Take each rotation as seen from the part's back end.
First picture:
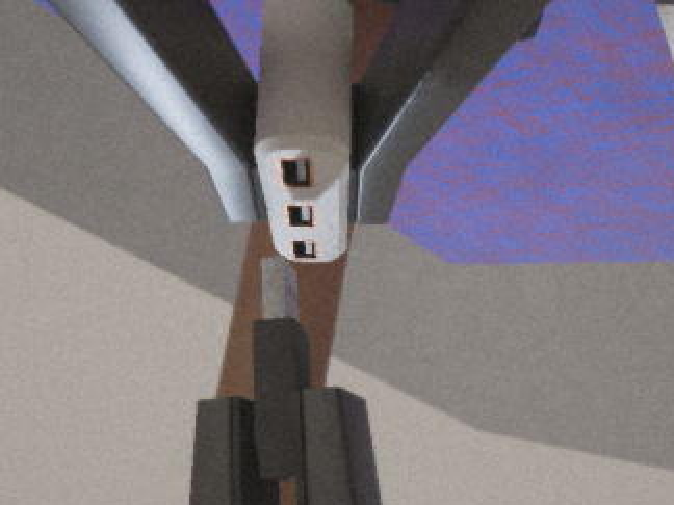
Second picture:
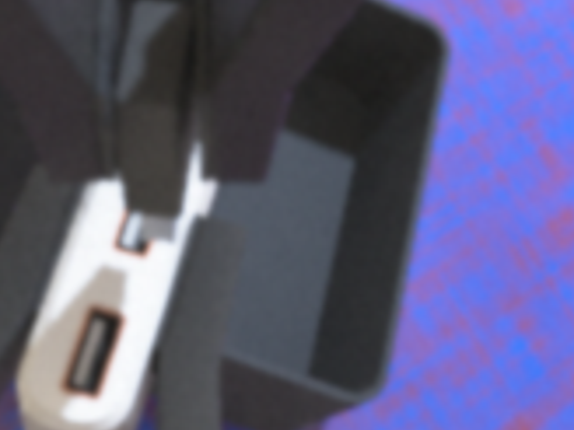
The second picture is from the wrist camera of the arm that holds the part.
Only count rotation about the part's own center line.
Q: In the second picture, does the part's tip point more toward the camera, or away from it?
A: away

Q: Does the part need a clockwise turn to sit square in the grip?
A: no

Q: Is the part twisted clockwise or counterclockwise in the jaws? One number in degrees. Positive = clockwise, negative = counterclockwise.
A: 9
